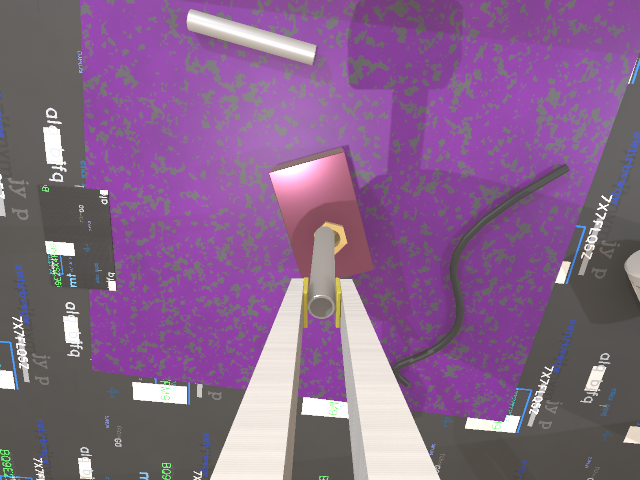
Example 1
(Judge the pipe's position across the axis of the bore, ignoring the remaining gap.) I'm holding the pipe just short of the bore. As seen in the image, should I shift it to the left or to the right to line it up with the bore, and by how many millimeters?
To the right, 3.9 mm
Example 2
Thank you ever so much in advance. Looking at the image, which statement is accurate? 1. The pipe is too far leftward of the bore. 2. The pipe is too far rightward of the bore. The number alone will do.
1
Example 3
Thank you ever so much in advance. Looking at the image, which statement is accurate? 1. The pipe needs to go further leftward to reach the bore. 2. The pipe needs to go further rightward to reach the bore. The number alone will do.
2
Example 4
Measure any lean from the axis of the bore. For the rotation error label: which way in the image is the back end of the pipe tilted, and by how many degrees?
Left, 2.1°
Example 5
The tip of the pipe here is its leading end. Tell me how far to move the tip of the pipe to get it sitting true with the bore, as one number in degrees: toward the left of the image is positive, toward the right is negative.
2.1°
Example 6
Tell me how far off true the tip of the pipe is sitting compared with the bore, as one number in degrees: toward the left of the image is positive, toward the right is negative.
-2.1°
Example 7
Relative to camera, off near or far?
Near
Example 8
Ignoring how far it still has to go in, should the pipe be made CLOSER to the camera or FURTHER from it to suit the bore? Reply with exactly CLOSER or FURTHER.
FURTHER
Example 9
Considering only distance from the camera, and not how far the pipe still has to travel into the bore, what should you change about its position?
Move it farther from the camera
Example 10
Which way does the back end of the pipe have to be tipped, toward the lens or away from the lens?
Toward the lens
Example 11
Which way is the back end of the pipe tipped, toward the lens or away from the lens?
Away from the lens
